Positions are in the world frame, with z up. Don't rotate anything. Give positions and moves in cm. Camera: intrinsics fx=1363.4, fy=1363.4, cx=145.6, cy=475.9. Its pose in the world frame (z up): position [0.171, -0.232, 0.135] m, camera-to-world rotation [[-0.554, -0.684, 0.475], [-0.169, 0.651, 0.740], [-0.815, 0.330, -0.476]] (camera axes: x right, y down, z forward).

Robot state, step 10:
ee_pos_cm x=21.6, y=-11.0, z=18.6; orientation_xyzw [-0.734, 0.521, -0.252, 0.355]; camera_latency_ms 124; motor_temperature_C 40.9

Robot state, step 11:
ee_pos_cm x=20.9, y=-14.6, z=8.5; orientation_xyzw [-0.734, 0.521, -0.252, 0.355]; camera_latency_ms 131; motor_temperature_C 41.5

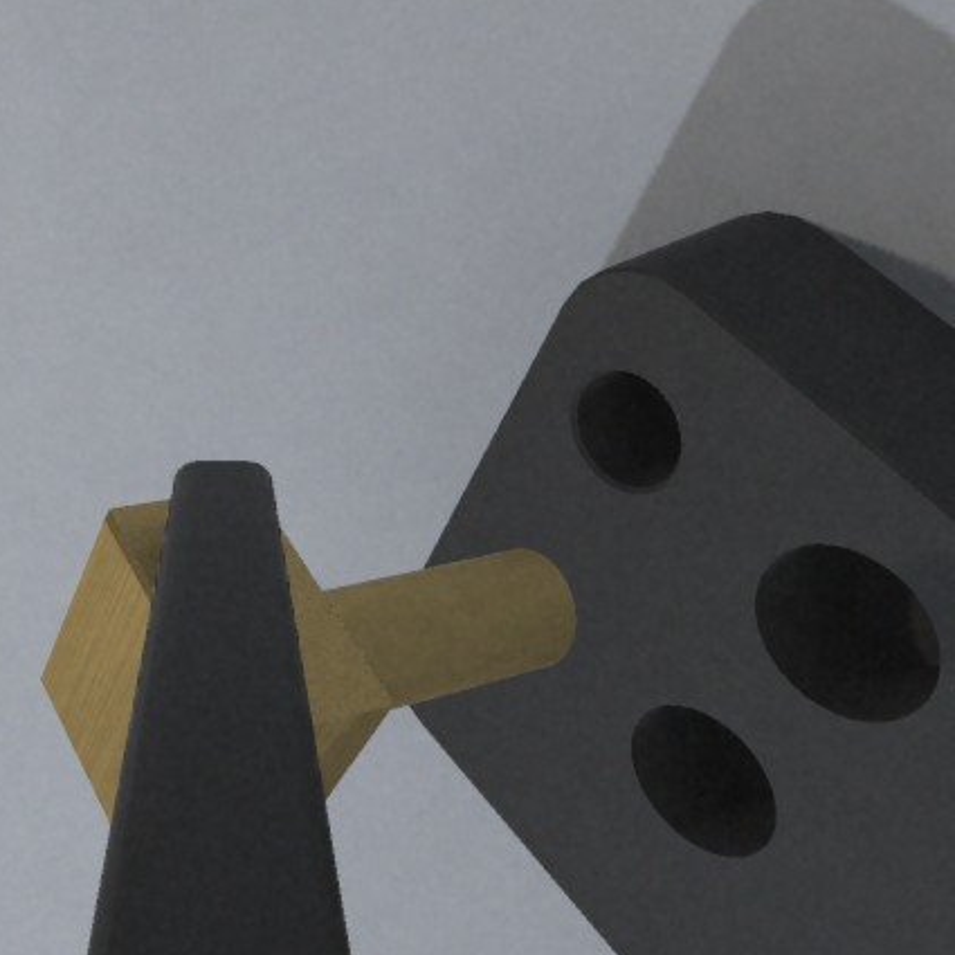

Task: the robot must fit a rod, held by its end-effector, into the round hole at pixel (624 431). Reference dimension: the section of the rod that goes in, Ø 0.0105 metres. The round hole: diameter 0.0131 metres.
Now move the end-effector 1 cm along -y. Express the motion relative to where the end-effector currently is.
x=0.0, y=-1.0, z=0.0
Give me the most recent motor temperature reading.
41.5 C
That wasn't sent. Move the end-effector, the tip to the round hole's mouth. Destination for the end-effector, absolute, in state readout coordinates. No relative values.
x=22.3, y=-14.1, z=5.5
